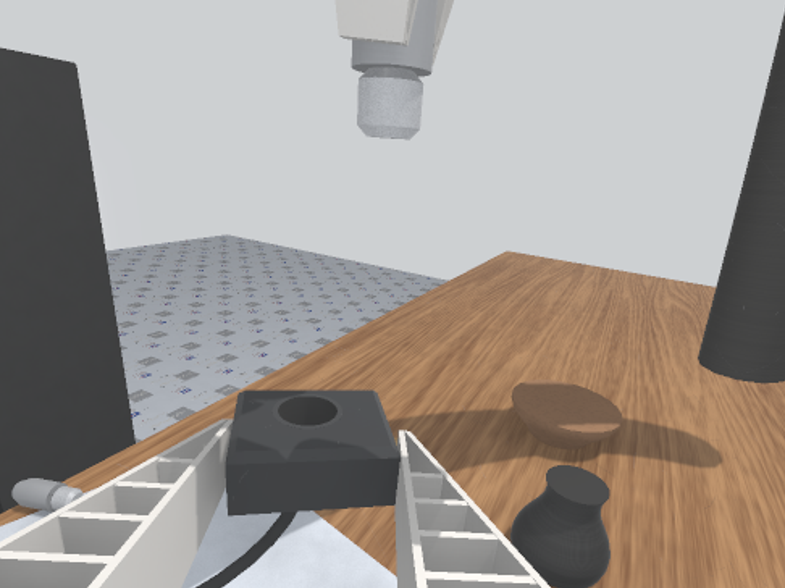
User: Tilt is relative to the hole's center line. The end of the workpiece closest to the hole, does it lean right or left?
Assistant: It leans right.
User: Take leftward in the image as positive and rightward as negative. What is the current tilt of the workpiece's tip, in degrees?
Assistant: -2.2°
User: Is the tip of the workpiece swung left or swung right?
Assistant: It's swung right.
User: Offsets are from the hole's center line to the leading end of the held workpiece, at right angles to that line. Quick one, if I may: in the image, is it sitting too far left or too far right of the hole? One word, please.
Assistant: right
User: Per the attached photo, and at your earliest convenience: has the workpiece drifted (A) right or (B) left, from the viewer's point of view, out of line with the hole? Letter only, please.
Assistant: A
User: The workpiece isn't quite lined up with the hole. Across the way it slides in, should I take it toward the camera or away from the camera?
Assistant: toward
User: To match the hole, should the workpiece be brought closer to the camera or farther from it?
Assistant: Closer
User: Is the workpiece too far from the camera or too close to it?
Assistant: Too far from the camera, by 14 mm.
